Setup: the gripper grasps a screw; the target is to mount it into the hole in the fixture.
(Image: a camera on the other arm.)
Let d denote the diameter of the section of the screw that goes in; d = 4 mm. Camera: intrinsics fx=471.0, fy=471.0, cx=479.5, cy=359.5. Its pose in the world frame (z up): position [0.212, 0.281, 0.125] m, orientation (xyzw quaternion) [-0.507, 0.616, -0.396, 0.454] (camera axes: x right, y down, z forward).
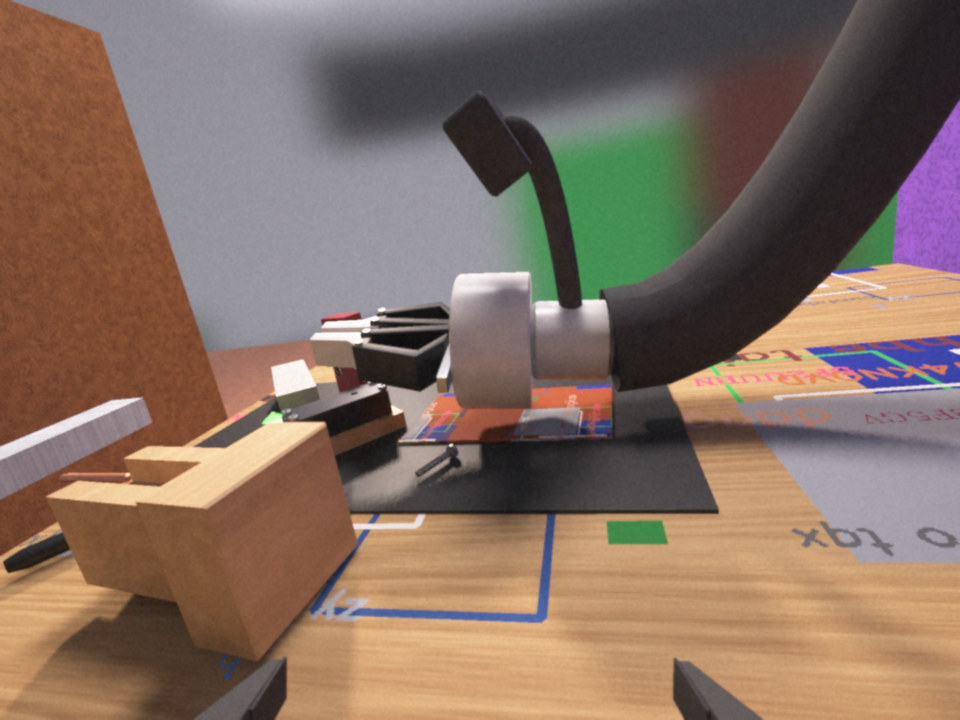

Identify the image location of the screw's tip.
(339, 375)

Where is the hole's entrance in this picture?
(354, 393)

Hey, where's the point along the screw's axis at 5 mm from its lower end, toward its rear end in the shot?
(337, 368)

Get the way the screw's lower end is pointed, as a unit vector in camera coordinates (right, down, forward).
[0.13, 0.85, 0.51]

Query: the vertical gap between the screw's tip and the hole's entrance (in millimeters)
14.3 mm

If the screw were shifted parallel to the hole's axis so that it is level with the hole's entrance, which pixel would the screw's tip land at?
(344, 394)

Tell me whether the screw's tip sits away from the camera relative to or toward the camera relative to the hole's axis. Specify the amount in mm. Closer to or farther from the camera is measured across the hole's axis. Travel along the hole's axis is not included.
Hard to tell from this view: somewhere between 1.0 mm away and 12.0 mm away. A closer look or another angle would help.

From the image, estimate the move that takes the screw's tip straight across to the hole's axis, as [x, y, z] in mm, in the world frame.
[-1.5, -7.2, 0.0]

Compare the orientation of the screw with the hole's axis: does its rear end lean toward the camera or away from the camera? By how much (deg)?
Can't tell exactly from this view: somewhere between 37° toward and 4° away. A closer look or another angle would help.

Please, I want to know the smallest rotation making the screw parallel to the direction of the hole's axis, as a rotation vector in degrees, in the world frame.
[0, 15, 0]
